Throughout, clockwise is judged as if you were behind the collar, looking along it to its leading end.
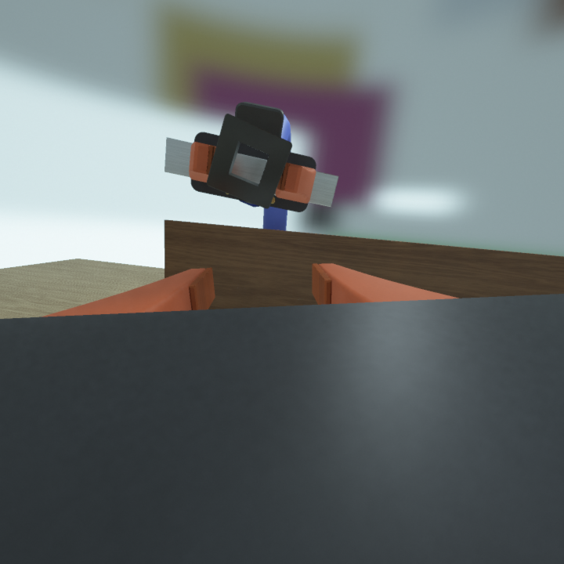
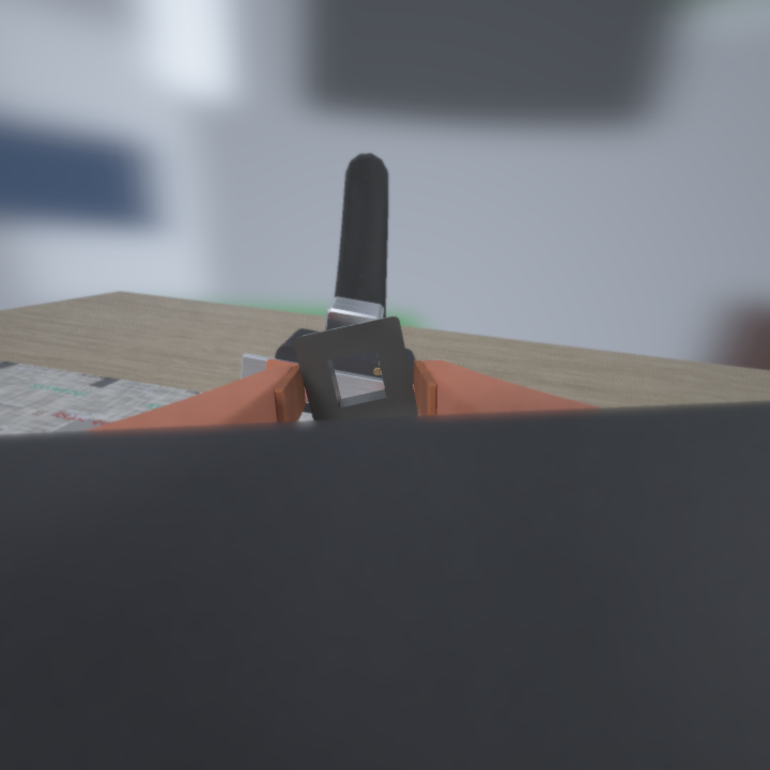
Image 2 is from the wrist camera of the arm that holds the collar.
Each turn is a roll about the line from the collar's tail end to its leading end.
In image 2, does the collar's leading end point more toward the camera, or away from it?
Away

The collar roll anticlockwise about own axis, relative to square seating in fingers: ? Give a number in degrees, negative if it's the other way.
10

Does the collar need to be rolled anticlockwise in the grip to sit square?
No
